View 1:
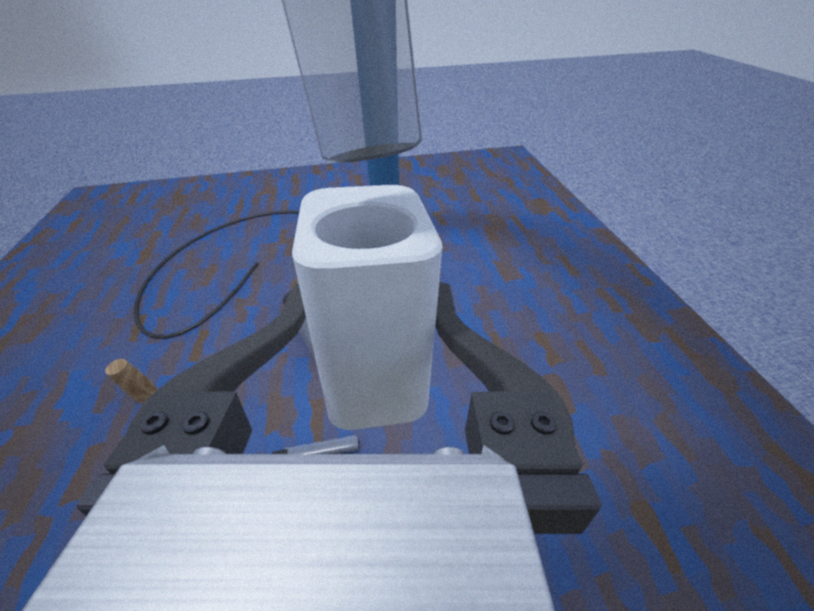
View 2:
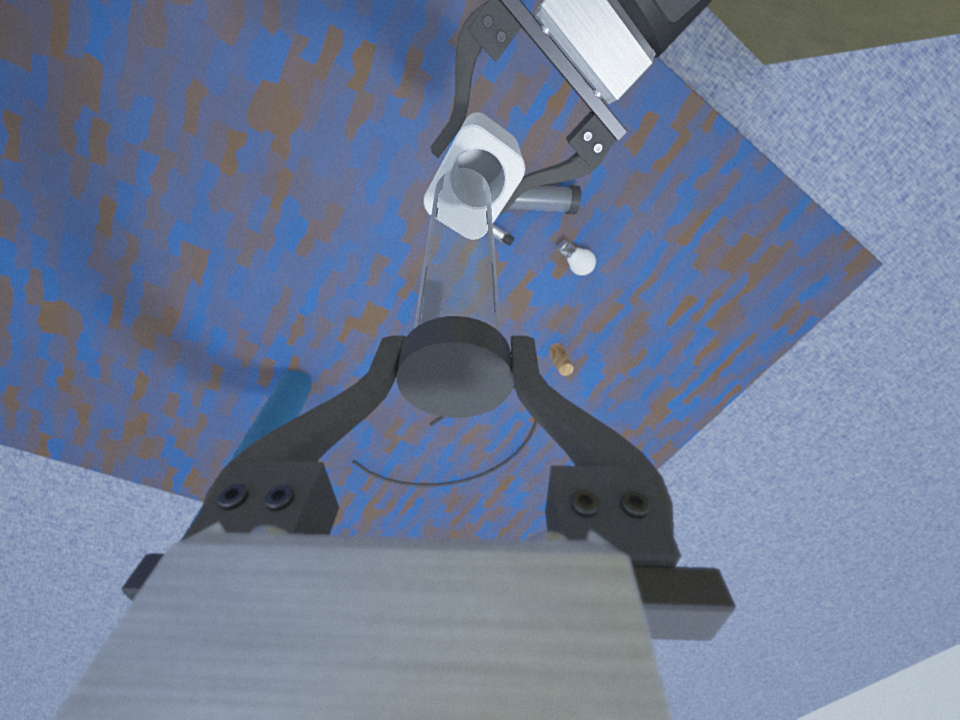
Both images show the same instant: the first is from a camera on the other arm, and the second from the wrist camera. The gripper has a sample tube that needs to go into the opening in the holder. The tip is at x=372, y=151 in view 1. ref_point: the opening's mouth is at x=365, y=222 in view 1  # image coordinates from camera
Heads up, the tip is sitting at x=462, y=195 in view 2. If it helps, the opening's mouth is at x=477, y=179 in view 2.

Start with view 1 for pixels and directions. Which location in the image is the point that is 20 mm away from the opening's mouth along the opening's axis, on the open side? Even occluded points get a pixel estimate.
x=359, y=143
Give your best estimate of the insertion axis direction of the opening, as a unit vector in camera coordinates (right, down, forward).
[-0.01, 0.78, 0.62]
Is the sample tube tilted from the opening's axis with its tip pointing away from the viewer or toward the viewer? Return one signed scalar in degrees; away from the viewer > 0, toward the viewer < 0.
-7
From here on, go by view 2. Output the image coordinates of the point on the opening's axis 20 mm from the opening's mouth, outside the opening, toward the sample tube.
x=476, y=189
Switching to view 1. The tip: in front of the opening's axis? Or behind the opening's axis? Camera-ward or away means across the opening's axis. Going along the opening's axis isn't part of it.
Behind
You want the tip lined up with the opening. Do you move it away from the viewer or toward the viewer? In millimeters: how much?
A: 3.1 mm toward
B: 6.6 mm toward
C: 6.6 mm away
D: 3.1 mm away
B
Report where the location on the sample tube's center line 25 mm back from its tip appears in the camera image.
x=350, y=29
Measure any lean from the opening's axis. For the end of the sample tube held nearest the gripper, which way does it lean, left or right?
left
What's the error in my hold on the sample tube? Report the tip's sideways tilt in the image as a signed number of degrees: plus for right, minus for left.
8°
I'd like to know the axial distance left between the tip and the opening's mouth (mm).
16.3 mm
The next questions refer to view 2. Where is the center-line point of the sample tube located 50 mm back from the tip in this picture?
x=460, y=254
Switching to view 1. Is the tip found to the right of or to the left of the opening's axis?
Right
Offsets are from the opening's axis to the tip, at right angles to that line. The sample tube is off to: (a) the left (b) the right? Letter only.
b
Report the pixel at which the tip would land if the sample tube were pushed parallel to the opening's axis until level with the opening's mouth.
x=375, y=211
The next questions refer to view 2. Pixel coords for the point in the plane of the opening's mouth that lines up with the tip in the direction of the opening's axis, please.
x=464, y=187
